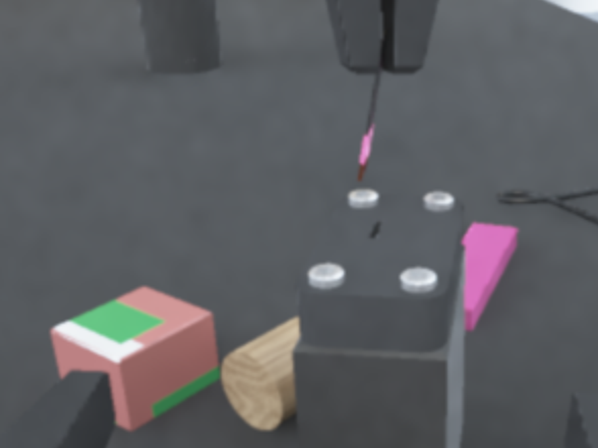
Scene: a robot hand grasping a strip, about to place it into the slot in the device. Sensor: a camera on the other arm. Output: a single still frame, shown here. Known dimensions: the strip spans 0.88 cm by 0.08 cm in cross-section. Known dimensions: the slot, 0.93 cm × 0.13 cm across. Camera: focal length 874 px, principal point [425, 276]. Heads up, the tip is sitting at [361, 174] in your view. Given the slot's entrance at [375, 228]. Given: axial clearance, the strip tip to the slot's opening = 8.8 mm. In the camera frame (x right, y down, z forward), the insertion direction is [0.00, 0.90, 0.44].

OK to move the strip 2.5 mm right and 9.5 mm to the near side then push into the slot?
No. Tilt the strip's top 10.6 deg left, pivoting on its tip. Turn it 2.2 deg clockwise, as seen from its top. Then make that move, and guide it straight in.
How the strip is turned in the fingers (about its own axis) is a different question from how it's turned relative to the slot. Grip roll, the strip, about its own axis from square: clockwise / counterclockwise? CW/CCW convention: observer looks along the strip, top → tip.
Clockwise
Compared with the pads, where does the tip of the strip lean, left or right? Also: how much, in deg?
7.0 deg left
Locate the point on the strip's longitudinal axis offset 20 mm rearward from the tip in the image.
[376, 83]
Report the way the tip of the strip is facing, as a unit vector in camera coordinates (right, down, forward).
[-0.18, 0.88, 0.44]
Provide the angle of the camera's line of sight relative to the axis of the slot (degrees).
67.1
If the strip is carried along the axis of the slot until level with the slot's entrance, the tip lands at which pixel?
[363, 212]
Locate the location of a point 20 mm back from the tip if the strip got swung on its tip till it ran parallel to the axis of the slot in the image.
[358, 81]
